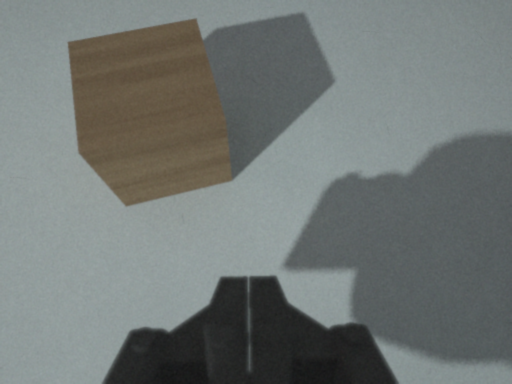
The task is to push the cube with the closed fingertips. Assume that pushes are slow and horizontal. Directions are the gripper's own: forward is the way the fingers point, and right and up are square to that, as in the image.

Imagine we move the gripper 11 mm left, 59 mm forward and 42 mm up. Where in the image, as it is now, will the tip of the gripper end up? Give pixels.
[210, 68]

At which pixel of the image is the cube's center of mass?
[158, 118]

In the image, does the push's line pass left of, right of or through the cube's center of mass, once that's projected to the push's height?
Right of it

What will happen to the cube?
It slides, and turns counterclockwise by about 35° (seen from above).
